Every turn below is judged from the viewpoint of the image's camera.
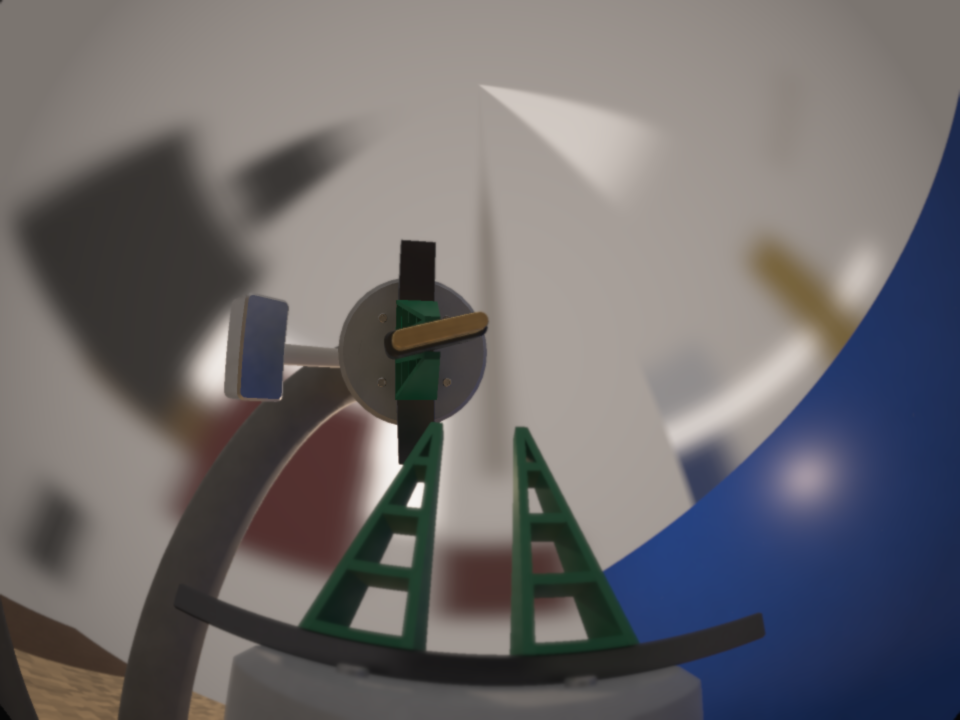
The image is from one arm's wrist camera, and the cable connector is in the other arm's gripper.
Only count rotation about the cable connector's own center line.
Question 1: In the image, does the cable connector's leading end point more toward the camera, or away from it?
toward
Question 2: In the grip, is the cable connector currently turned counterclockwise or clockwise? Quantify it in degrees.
counterclockwise, 14°
